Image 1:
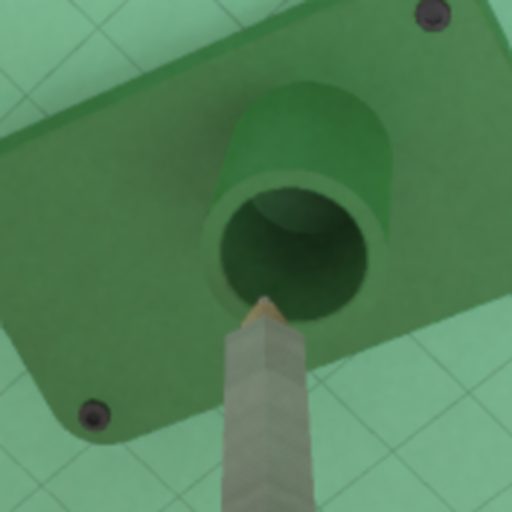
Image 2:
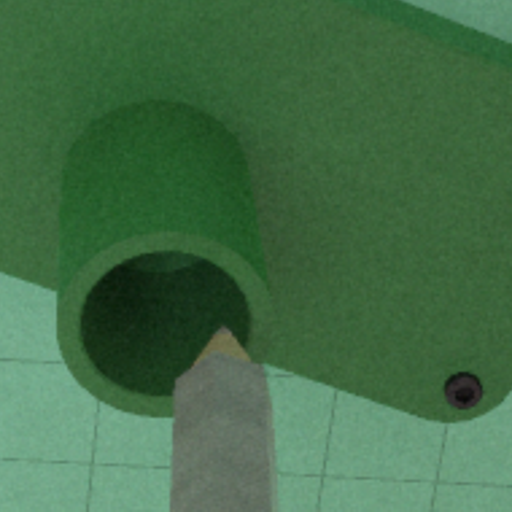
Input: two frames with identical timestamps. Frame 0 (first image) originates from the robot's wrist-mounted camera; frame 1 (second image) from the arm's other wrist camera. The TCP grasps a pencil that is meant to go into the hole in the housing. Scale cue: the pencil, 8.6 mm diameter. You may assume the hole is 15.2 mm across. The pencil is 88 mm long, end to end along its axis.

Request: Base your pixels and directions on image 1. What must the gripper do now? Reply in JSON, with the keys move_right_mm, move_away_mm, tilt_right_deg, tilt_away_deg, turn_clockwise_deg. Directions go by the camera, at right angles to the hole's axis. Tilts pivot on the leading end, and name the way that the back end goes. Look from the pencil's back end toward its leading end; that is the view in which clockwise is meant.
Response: {"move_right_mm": 2.0, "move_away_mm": -4.6, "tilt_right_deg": -6, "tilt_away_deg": 1, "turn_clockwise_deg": 0}
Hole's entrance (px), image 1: (293, 256)
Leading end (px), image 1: (264, 300)
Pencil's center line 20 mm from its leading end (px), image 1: (266, 412)
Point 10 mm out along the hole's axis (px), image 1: (284, 305)
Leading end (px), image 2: (223, 331)
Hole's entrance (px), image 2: (165, 326)
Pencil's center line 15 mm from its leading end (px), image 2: (224, 427)
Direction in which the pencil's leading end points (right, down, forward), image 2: [0.02, -0.25, 0.97]
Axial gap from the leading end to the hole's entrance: 1.7 mm
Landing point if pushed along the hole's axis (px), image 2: (222, 320)
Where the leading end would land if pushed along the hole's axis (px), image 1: (266, 292)

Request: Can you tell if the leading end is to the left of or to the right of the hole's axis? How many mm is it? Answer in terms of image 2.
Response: 5.1 mm right

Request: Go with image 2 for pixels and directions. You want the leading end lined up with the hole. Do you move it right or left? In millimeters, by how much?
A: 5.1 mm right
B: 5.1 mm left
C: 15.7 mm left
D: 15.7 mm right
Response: B
